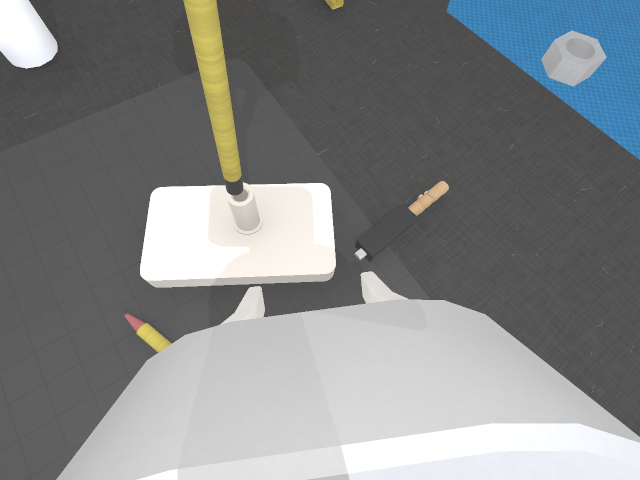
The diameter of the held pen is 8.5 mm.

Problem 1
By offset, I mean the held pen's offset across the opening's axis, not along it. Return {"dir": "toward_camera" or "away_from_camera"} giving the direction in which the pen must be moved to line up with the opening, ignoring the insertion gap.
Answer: {"dir": "away_from_camera"}
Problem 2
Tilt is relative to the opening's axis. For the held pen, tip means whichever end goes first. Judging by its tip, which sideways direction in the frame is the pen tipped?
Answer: Left
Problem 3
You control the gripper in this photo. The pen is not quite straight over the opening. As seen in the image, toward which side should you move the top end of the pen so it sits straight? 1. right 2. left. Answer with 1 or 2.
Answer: 2
